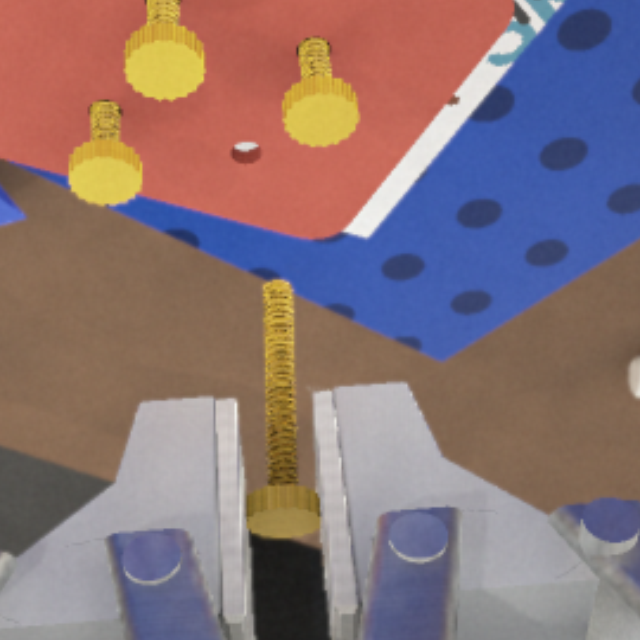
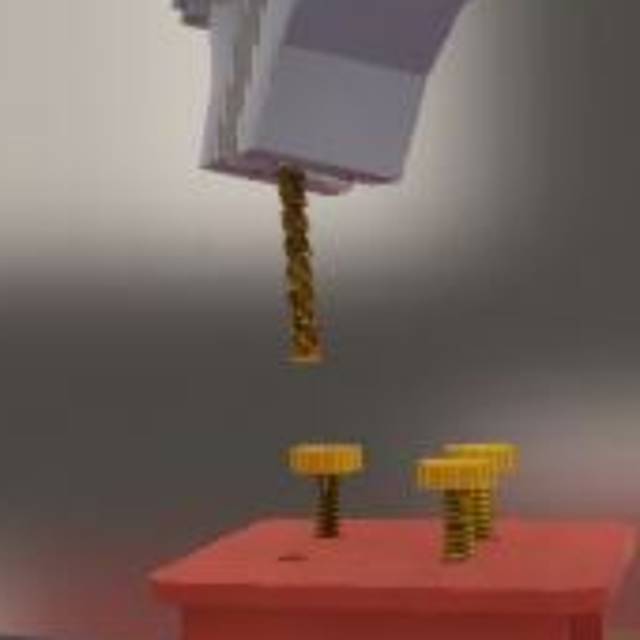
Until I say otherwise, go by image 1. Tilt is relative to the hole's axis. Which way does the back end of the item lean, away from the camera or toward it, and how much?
Away from the camera, 3 degrees.
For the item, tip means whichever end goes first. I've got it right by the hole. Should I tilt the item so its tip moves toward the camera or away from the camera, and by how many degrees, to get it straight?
Tip away from the camera, 3°
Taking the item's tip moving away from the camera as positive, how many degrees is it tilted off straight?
-3°
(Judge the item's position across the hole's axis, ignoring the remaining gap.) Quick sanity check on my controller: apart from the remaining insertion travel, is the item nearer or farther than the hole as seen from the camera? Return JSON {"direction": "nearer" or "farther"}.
{"direction": "nearer"}
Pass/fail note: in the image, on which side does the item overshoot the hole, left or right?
Right
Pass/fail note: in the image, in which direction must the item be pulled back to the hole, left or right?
Left
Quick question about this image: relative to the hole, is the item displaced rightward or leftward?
It's displaced rightward.
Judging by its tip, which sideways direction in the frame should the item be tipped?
Left
